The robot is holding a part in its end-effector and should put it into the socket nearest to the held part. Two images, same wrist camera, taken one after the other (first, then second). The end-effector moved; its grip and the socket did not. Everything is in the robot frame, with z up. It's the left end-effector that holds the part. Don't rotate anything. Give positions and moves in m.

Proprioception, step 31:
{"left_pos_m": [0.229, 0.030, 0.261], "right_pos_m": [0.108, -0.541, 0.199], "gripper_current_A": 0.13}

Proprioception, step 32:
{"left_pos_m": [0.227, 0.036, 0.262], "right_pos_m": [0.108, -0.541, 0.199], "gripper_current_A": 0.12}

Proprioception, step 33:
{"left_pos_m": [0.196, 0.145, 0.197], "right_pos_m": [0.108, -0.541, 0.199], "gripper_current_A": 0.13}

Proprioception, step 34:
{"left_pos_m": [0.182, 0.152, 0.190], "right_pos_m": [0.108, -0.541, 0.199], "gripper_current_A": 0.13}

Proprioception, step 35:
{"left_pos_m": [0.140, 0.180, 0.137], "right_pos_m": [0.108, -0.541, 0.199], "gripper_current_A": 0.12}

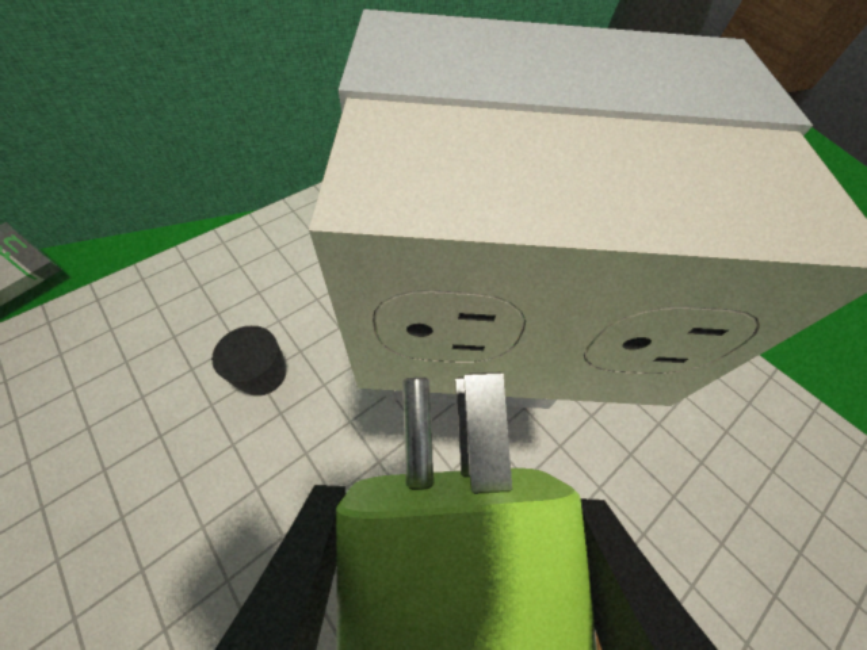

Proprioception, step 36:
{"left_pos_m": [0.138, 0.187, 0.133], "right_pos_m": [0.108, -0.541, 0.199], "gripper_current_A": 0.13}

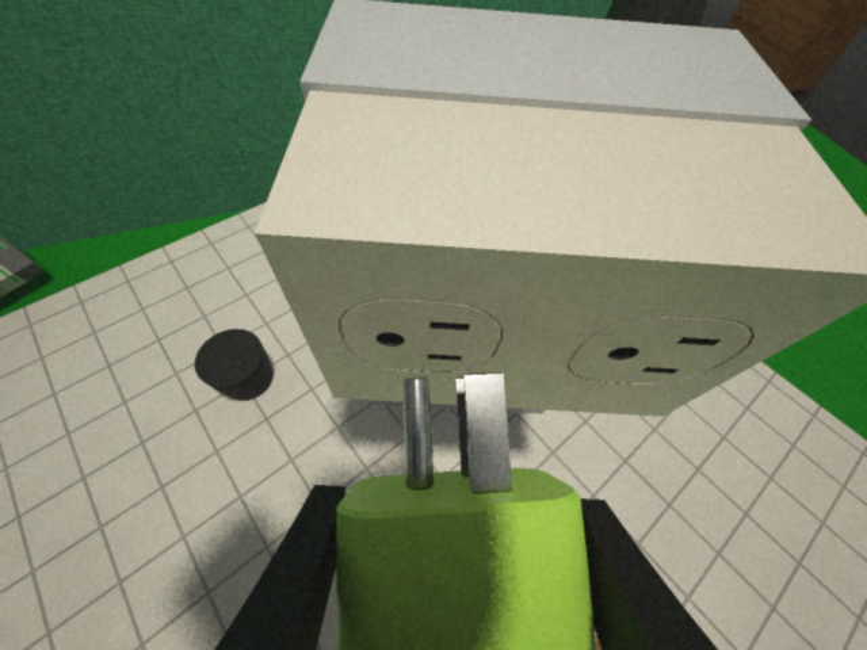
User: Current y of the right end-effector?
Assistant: -0.541 m
